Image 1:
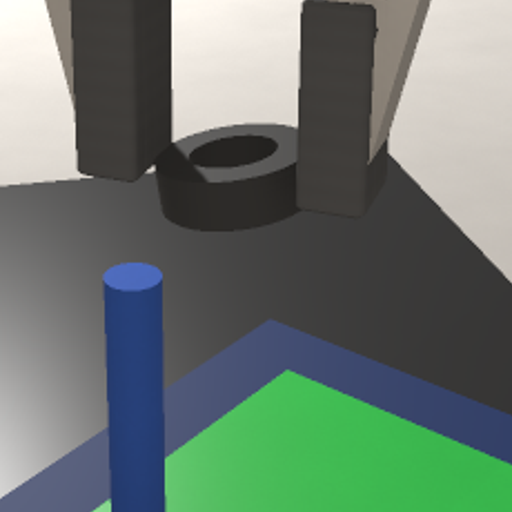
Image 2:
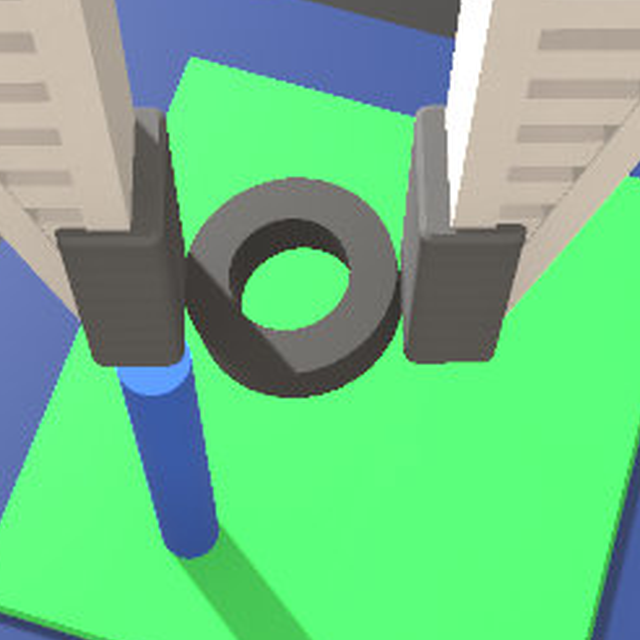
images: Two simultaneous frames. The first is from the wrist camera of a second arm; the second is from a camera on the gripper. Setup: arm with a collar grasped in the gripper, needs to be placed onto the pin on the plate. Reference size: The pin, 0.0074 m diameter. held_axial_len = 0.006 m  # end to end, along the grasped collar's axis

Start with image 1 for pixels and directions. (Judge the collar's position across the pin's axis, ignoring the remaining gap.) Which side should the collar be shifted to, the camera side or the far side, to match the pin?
The far side, 5.4 mm.

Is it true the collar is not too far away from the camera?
Yes

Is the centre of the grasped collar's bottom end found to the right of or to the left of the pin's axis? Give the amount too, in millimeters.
13.1 mm right

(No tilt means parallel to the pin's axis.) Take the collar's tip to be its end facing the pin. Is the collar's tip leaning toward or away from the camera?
It's leaning toward the camera.

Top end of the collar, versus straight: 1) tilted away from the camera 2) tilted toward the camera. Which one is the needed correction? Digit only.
2

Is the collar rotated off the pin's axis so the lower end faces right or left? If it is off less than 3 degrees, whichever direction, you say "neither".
Right

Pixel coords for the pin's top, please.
(132, 276)

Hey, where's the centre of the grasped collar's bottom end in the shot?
(240, 199)

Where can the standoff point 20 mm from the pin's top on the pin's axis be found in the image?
(129, 127)

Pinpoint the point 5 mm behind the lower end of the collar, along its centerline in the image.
(234, 159)

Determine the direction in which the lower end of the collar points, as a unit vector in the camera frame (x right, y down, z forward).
[0.13, 0.94, 0.32]

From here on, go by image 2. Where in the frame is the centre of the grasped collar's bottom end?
(299, 301)

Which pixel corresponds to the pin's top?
(153, 359)

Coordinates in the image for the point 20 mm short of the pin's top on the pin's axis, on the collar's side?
(133, 268)

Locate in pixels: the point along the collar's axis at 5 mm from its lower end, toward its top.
(290, 278)

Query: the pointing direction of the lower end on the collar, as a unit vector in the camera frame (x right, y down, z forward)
[0.13, 0.40, 0.90]

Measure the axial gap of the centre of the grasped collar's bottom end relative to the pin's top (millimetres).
13.0

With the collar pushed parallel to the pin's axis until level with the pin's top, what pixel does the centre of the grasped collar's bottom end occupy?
(300, 358)

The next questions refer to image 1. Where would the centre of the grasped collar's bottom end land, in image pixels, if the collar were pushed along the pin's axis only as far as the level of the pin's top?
(239, 296)
